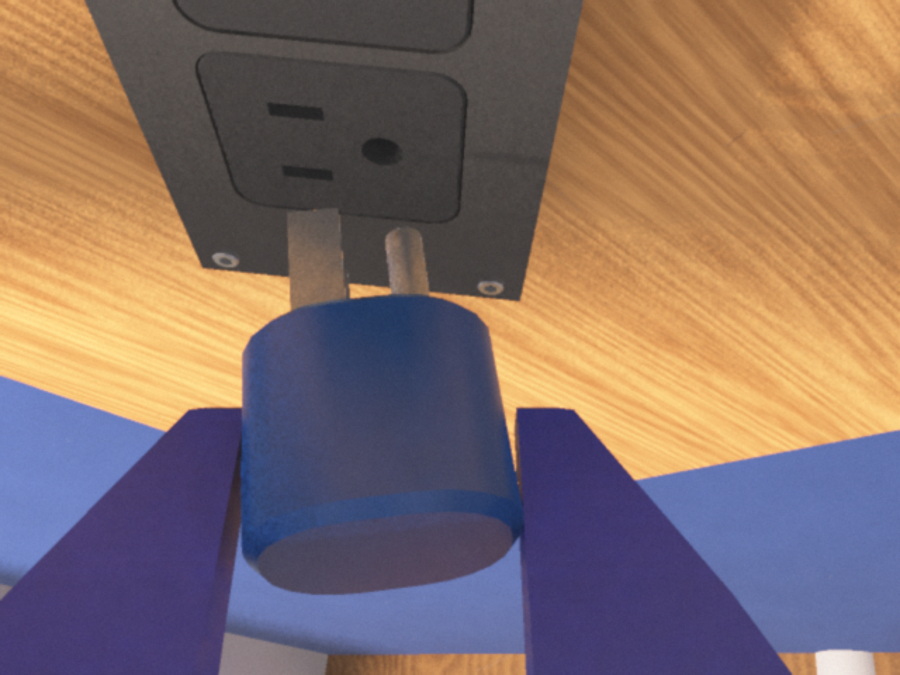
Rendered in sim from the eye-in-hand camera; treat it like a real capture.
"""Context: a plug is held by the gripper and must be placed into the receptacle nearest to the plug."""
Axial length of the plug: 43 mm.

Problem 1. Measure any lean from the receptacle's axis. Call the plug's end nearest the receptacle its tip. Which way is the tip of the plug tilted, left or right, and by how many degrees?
Left, 12 degrees
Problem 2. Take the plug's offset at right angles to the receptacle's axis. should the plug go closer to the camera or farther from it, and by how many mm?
closer to the camera, 1.7 mm
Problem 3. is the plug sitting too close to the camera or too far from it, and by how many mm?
too far from the camera, 1.7 mm
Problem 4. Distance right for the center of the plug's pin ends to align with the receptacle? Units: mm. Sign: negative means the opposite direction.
-4.9
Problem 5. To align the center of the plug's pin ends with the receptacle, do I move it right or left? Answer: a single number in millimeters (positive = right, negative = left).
-4.9
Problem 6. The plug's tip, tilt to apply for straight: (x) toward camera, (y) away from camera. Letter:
x
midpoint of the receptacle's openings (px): (339, 147)
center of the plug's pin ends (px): (358, 240)
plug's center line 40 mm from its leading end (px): (385, 530)
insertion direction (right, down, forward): [0.10, -0.89, 0.45]
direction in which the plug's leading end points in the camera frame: [-0.13, -0.83, 0.54]
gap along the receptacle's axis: 12.9 mm
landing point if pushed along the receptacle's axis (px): (372, 163)
